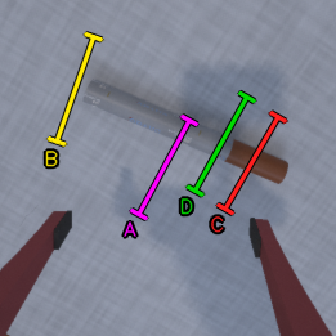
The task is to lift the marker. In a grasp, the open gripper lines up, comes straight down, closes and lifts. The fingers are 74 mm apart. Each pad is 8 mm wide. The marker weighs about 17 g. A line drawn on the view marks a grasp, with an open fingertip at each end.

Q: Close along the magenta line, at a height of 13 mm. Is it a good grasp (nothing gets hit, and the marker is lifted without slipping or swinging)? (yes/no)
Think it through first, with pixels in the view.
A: Open fingertips: (138, 214) and (189, 120)
Way in: clear.
The fingers overlap it by 3 mm from their tips.
They only catch its edge, so the first finger pushes it aside.
Answer: no
